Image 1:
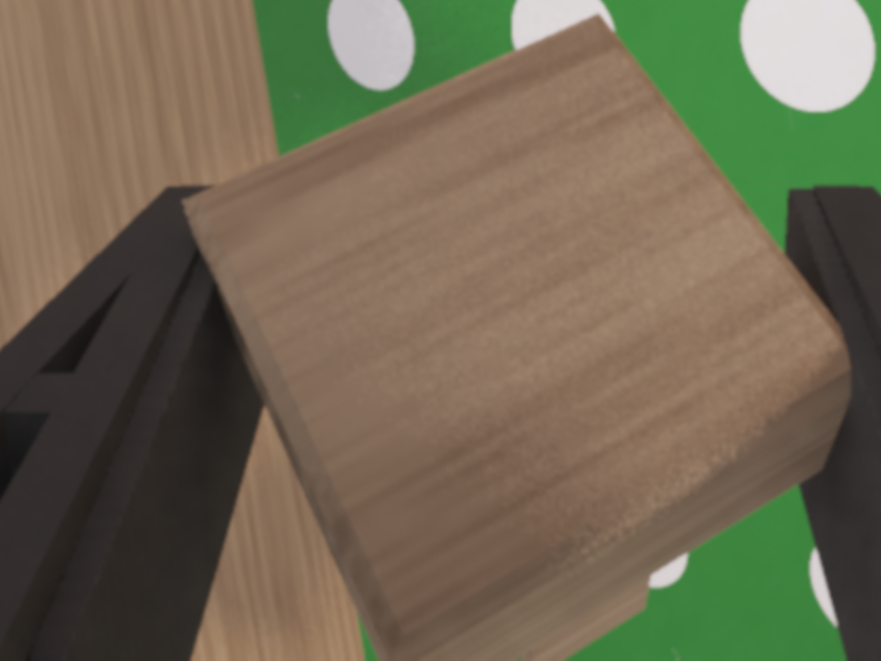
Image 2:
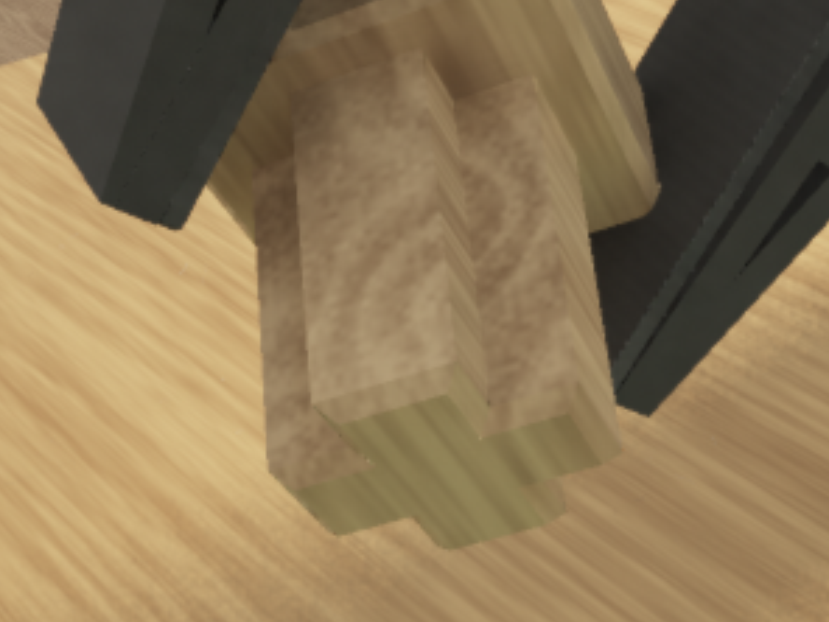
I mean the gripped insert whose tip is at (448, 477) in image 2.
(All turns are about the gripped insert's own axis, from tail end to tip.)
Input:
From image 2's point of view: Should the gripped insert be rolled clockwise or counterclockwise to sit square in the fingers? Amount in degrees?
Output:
counterclockwise, 29°
